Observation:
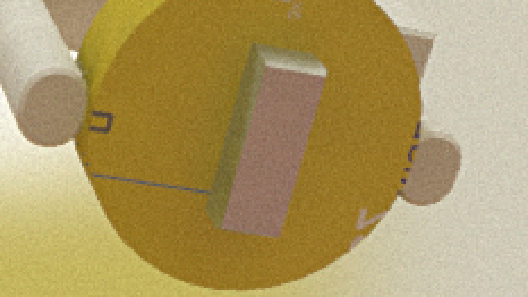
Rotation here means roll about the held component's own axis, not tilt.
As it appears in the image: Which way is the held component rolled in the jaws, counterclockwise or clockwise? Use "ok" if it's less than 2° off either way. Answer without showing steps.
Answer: ok
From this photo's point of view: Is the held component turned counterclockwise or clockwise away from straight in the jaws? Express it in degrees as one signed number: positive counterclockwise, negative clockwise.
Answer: 0
